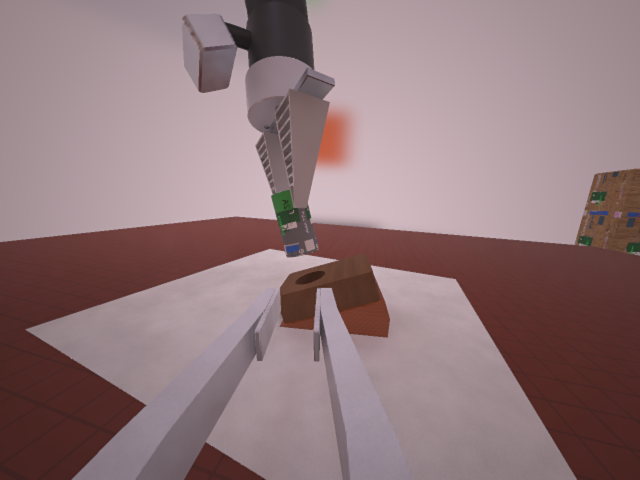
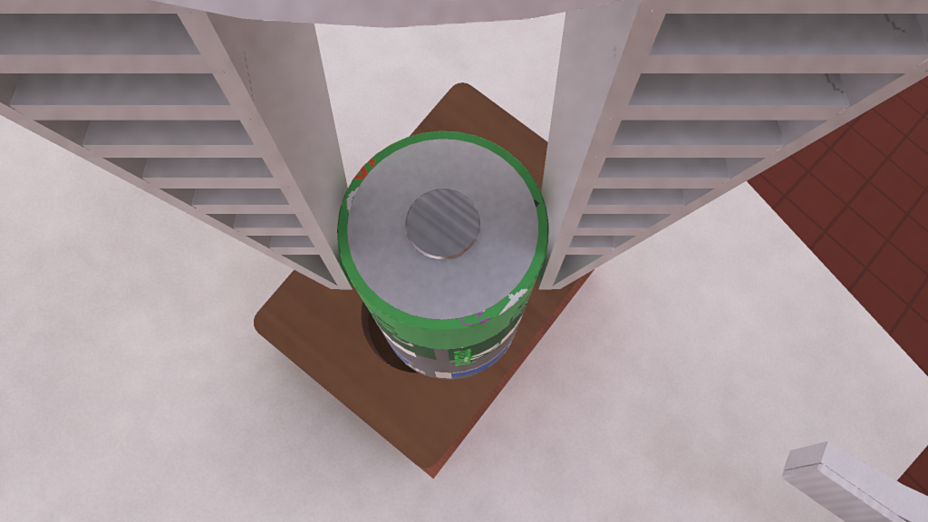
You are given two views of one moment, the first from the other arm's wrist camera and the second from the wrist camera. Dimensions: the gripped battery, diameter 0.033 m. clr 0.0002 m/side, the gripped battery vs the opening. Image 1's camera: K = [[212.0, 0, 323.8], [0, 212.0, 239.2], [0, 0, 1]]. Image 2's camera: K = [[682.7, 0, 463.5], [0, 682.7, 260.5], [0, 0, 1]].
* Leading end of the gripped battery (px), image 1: (302, 253)
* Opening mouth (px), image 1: (310, 277)
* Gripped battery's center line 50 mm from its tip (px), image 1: (290, 203)
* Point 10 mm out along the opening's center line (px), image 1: (307, 268)
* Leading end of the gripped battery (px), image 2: (450, 310)
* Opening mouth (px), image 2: (419, 313)
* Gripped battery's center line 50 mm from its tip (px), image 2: (444, 247)
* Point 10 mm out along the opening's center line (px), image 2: (417, 308)
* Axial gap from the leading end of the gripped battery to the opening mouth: 29 mm
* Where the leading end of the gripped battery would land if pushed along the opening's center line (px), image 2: (451, 324)
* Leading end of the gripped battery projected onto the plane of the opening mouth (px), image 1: (311, 279)
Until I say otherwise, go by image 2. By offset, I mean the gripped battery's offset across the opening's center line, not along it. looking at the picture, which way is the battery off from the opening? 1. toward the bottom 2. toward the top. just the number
1
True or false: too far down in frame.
True
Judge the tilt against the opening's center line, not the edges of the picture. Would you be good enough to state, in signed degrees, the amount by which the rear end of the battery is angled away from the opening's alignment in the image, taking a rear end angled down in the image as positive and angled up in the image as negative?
-5°
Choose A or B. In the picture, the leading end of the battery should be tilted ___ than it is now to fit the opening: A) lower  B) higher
B
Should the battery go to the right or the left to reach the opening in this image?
The left
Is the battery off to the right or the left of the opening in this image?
The right
